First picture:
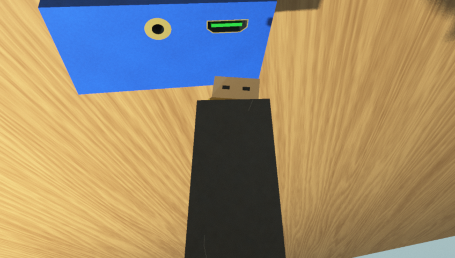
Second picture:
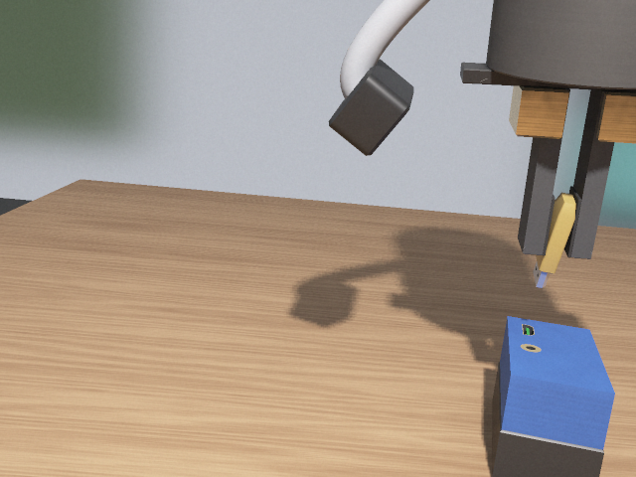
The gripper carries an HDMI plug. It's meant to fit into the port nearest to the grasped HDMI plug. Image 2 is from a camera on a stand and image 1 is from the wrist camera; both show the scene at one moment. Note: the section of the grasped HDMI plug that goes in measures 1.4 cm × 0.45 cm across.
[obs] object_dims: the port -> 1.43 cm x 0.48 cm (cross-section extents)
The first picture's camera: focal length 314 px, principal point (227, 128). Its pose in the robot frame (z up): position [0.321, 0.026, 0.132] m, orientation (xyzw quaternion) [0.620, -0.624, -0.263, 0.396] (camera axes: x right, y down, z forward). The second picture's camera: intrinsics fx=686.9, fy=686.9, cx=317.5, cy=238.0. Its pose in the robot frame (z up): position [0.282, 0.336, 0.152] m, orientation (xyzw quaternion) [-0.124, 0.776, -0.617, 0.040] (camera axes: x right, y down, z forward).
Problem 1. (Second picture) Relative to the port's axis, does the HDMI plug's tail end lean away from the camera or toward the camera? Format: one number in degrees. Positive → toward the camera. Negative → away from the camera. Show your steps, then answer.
If it were straight, the HDMI plug would be seen about 75° from end-on
It's seen about 62° from end-on
Its tail end leans 75 - 62 = 13° toward the camera, so its tip points away from the camera
So: +13
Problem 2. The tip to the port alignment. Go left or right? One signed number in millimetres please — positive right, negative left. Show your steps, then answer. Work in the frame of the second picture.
Tip at (539, 280), port at (528, 330)
Gap along the axis ≈ 25.8 mm
Pushed straight in, it lands at (530, 331)
Its miss has a component of 2.2 px right
Scale that way ≈ 2.17 px/mm
Offset = 2.2 / 2.17 = 1.0 mm
So: -1.0
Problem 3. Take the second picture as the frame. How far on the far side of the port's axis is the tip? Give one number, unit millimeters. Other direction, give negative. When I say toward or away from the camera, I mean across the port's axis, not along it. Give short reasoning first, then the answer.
The second picture: tip at (539, 280), port at (528, 330)
The first picture: tip at (237, 81), port at (227, 26)
Let g be the gap along the axis, d the offset away from the second picture's camera, and s the offset to the right in the second picture
s ≈ 1.0 mm
In the second picture it looks 24.1 mm out along the axis: 0.95 g + 0.32 d = 24.1
In the first picture it looks -1.4 mm across the axis (right is positive): 0.92 d - 0.39 s = -1.4
Solving: g = 25.7 mm, d = -1.1 mm
So: -1.1
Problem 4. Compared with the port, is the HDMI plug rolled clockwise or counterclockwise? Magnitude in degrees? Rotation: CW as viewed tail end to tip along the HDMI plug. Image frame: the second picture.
6 degrees counterclockwise
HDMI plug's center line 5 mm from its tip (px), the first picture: (235, 94)
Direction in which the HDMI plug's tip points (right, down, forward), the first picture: [0.10, -0.88, 0.47]
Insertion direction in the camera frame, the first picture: [-0.17, -0.82, 0.55]
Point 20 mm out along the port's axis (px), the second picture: (535, 290)
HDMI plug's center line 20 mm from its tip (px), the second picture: (551, 244)
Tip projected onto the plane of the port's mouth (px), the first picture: (223, 28)
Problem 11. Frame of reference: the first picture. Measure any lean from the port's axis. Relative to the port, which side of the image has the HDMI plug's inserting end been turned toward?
Right
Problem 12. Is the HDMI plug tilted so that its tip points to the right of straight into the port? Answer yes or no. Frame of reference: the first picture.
yes
